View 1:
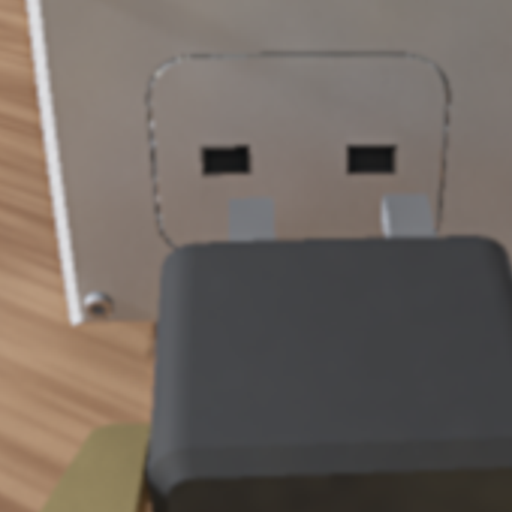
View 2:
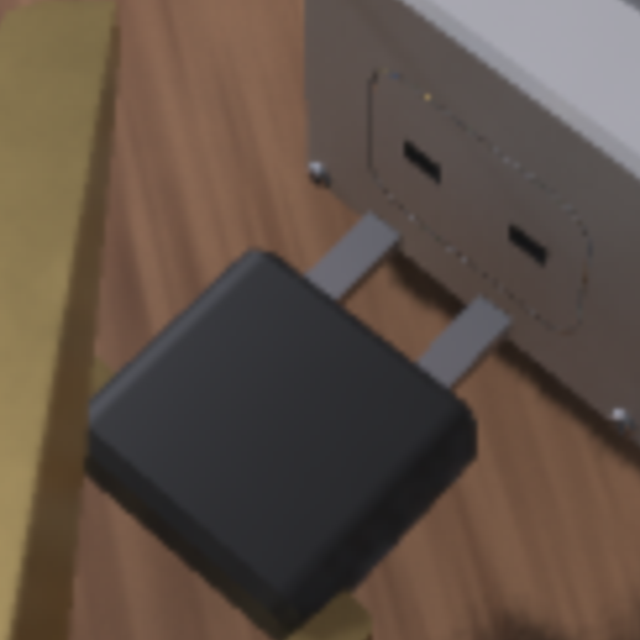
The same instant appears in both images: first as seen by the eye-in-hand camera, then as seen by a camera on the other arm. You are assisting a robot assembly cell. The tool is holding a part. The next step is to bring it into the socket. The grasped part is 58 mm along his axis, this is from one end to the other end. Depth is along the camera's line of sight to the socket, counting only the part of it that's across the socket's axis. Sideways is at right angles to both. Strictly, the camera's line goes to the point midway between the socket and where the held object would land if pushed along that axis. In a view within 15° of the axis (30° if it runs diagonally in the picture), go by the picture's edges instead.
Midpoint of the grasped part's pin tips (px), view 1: (327, 205)
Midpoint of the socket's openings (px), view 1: (298, 159)
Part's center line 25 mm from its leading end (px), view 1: (339, 314)
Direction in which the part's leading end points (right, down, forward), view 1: [-0.05, -0.70, 0.71]
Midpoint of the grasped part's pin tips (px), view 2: (441, 269)
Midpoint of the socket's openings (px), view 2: (474, 203)
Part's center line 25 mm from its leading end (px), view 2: (330, 381)
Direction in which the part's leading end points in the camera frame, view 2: [0.66, -0.61, 0.44]
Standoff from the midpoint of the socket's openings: 12.1 mm
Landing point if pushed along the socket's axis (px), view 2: (494, 220)
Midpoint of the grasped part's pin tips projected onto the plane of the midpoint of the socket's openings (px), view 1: (325, 162)
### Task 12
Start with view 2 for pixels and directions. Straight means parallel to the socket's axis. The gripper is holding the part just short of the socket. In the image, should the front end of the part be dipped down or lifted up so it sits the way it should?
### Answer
down
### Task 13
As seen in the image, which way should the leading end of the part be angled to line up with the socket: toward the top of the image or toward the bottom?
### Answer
bottom
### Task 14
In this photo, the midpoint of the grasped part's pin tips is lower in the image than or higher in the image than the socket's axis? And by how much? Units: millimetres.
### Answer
4.1 mm lower
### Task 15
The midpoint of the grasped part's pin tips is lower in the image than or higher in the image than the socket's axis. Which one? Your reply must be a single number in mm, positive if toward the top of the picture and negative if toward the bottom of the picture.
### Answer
-4.1
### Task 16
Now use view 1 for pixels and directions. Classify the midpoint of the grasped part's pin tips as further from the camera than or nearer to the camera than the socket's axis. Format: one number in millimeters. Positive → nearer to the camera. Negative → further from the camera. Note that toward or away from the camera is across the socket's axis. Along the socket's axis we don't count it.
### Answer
-0.7
